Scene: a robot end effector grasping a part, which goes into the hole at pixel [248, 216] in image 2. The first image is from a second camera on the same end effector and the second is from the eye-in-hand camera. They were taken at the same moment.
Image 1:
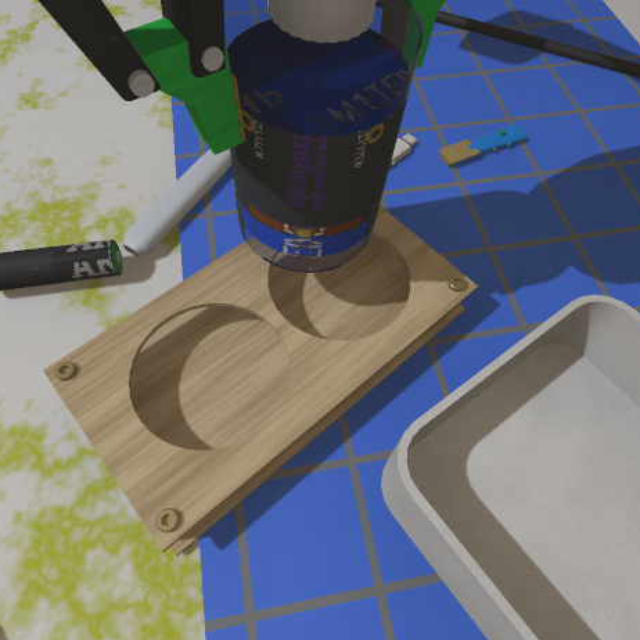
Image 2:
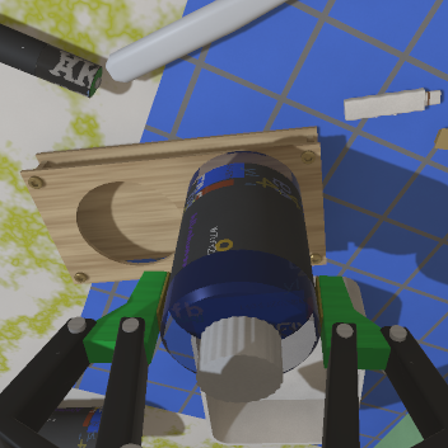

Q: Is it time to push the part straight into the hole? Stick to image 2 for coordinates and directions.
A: No. Swing the part's back end 2° nearer to the camera, pivoting on its leading end. Move the part 2.3 mm to the right and 20.1 mm further from the camera. Then slide it straight in.
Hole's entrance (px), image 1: (339, 277)
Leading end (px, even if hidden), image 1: (306, 220)
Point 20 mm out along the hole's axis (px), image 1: (343, 242)
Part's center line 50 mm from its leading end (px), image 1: (315, 94)
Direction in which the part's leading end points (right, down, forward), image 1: [-0.06, 0.46, 0.88]
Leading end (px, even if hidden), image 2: (244, 195)
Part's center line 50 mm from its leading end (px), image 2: (242, 286)
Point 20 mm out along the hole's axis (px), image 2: (246, 244)
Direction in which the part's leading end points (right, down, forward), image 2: [-0.03, -0.58, 0.82]
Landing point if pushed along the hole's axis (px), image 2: (245, 180)
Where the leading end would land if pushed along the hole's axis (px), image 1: (306, 241)

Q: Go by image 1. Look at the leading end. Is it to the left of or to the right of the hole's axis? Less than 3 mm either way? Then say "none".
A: Left
